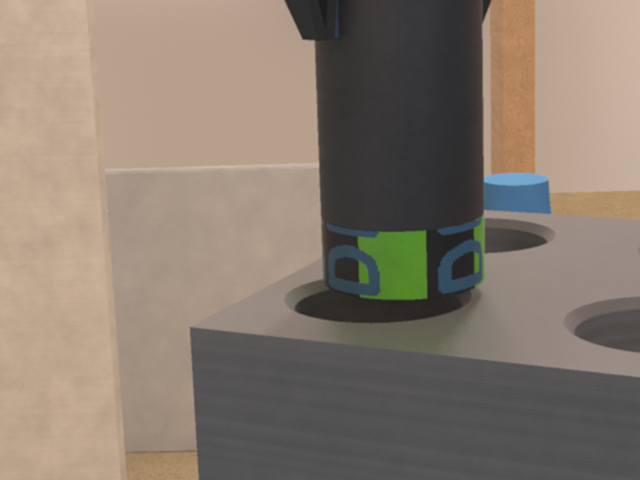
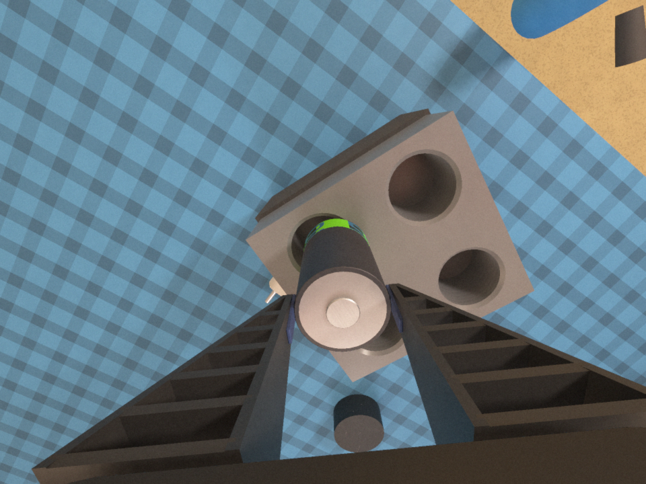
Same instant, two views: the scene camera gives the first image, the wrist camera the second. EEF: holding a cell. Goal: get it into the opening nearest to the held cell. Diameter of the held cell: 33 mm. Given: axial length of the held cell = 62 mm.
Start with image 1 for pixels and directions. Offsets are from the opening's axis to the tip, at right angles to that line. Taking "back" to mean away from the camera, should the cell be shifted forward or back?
forward

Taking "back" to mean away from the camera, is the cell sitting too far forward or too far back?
too far back

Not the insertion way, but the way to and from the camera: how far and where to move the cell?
3.9 mm closer to the camera

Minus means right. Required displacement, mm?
5.3 mm
